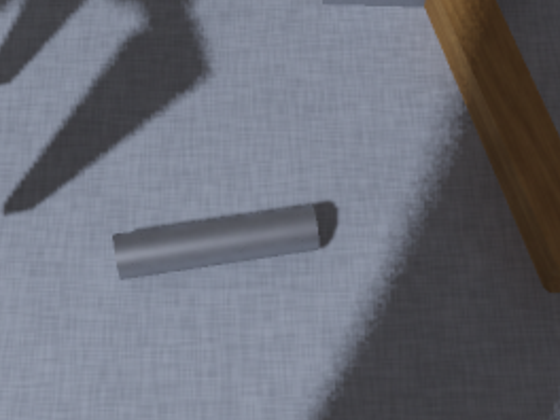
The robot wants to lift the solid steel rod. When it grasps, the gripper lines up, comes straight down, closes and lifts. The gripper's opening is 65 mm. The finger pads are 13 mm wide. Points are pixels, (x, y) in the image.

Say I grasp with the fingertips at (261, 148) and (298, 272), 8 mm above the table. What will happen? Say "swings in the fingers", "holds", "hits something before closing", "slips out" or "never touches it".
holds
